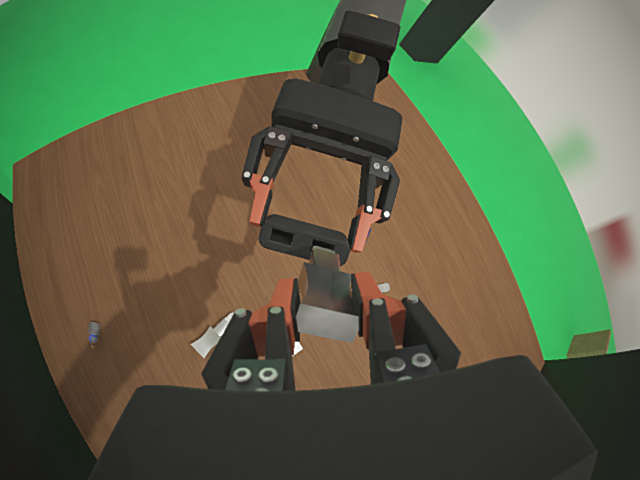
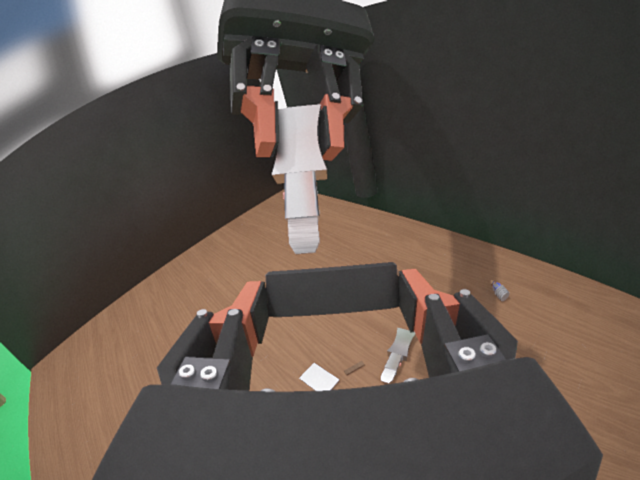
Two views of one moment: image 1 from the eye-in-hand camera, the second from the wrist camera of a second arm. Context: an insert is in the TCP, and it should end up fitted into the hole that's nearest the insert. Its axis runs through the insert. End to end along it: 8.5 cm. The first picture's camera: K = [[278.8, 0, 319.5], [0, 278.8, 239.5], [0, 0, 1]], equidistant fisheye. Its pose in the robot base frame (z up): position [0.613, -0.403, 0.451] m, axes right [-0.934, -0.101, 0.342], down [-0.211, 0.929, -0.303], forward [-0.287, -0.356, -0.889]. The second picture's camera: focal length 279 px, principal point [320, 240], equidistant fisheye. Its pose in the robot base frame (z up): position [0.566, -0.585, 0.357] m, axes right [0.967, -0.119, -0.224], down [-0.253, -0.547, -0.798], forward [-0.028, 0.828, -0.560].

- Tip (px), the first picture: [322, 251]
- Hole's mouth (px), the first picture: [322, 248]
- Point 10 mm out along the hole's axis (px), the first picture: [322, 253]
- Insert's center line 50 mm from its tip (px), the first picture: [324, 286]
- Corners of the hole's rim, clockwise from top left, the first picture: [313, 239], [334, 245], [330, 256], [309, 251]
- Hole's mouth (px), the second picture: [306, 269]
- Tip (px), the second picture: [305, 253]
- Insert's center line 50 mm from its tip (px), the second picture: [299, 164]
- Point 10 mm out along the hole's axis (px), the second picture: [304, 250]
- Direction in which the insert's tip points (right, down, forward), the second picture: [0.07, 0.99, -0.13]
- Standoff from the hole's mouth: 8 mm
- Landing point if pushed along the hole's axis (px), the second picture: [306, 269]
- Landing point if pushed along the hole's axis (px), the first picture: [321, 247]

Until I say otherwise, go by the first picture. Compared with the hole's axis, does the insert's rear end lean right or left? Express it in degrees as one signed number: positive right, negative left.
0

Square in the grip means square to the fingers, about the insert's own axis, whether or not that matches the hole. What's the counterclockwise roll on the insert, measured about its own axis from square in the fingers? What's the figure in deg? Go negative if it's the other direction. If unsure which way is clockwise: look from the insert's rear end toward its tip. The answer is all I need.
-21
